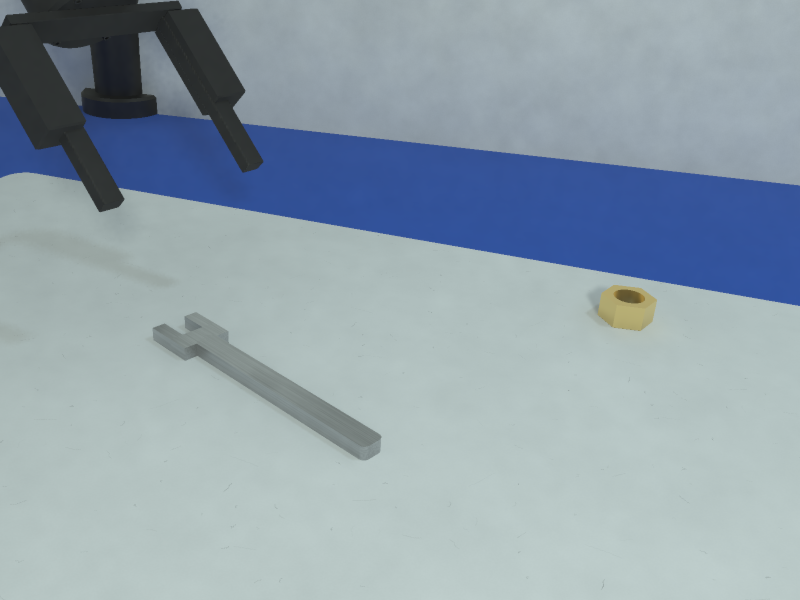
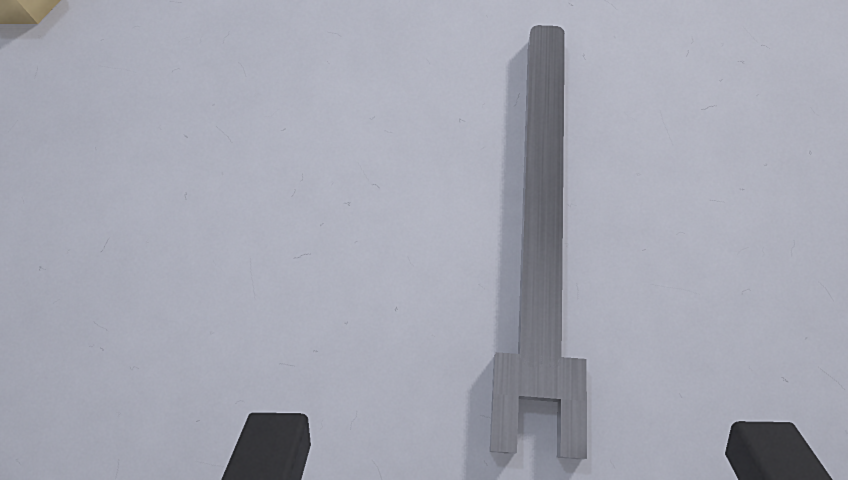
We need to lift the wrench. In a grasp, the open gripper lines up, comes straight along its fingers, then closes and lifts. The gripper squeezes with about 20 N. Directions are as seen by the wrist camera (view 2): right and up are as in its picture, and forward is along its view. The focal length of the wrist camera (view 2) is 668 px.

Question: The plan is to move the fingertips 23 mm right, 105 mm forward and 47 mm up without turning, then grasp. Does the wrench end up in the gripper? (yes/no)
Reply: yes

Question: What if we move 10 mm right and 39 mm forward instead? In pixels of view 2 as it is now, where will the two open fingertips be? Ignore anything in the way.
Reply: [371, 390] and [699, 395]
